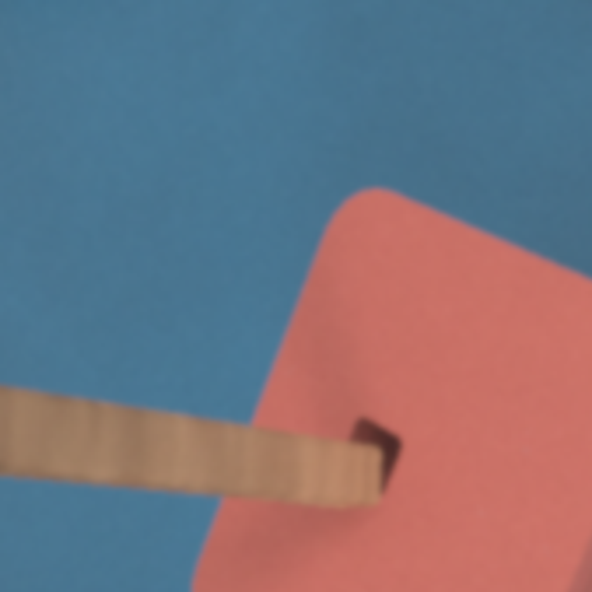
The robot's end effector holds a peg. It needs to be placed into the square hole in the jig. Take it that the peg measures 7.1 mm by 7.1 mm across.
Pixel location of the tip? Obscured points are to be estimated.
x=360, y=477
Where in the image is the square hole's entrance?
x=369, y=457
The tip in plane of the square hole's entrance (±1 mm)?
Yes
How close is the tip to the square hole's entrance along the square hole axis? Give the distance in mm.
0.2 mm
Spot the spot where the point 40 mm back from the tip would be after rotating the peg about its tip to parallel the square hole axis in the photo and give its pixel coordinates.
x=58, y=442
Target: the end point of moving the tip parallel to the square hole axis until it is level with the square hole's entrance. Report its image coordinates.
x=361, y=477
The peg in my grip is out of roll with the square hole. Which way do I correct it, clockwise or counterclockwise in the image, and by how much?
Clockwise, by 26.8°.
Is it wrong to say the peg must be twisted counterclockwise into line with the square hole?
Yes
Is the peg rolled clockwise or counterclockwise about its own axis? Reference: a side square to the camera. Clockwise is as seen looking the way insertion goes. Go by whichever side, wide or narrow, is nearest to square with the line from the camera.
Counterclockwise
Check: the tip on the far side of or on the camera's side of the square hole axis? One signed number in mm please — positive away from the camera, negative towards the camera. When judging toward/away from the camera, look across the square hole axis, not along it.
0.9
